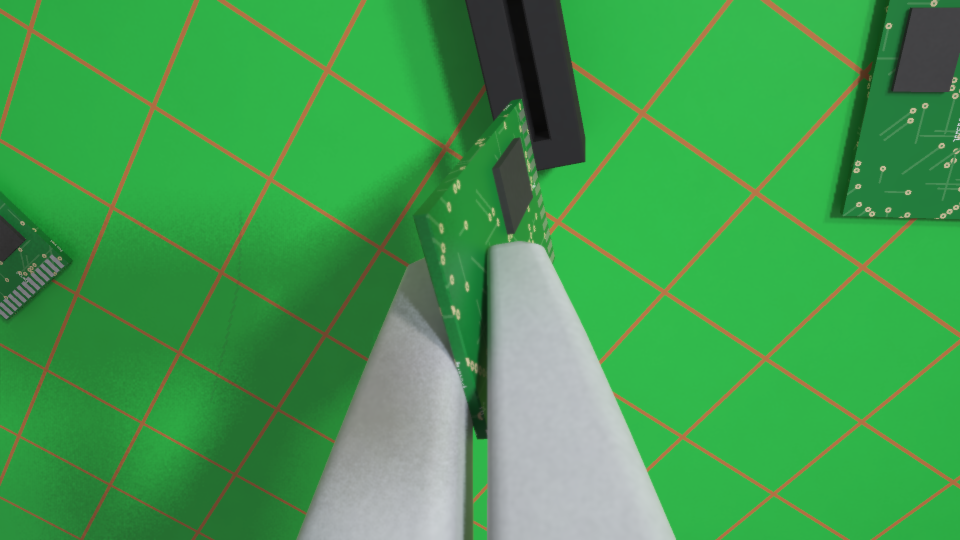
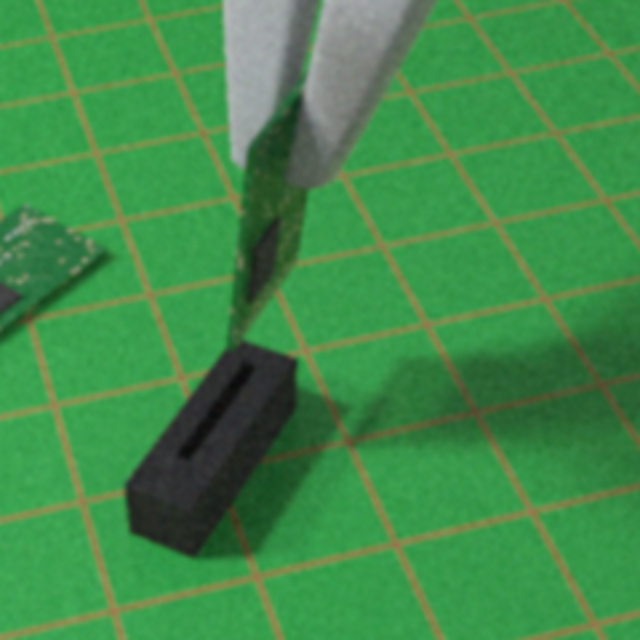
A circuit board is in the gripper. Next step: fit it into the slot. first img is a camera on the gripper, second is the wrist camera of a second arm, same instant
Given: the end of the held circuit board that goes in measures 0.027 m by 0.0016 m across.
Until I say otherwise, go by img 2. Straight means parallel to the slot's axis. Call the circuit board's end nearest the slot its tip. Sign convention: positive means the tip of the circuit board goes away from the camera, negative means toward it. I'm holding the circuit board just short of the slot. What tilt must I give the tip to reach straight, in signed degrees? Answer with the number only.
-4
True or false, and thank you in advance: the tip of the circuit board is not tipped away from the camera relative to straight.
False
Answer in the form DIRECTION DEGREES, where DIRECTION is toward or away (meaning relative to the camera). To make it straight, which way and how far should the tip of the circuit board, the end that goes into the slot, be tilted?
toward 4
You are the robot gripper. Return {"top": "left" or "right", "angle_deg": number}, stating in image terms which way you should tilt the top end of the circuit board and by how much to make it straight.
{"top": "left", "angle_deg": 5}
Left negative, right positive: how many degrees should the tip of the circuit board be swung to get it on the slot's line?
5°
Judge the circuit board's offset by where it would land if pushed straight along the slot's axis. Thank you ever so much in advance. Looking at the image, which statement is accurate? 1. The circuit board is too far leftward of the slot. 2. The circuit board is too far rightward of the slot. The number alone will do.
2
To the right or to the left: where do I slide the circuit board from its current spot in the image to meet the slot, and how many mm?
To the left, 9 mm
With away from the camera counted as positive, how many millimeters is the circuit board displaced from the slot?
15 mm
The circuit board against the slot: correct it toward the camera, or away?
toward the camera
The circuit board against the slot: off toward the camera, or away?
away
